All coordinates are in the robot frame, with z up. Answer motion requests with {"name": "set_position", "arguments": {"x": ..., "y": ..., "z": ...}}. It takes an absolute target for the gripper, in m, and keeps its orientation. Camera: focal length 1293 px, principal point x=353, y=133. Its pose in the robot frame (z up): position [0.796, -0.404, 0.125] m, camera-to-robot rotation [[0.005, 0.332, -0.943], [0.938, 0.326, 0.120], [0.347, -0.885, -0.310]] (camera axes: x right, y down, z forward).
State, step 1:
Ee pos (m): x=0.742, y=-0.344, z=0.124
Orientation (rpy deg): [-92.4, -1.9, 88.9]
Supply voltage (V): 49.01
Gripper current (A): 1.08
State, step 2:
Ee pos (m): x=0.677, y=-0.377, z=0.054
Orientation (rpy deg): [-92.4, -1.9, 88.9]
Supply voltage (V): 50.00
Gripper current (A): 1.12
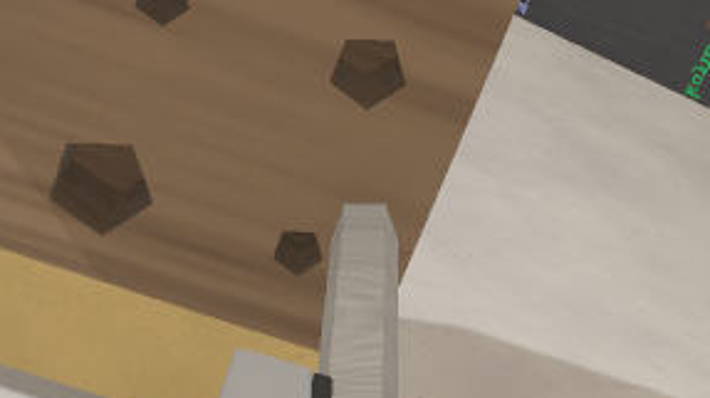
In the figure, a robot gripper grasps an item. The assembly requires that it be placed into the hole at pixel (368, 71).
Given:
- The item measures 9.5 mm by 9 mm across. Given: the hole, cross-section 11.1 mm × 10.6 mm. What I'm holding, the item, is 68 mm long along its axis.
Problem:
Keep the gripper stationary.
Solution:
{"name": "set_position", "arguments": {"x": 0.677, "y": -0.377, "z": 0.054}}

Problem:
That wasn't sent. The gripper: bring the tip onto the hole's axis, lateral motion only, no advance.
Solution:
{"name": "set_position", "arguments": {"x": 0.677, "y": -0.384, "z": 0.074}}

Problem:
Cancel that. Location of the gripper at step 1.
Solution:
x=0.742, y=-0.344, z=0.124

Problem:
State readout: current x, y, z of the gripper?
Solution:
x=0.677, y=-0.377, z=0.054
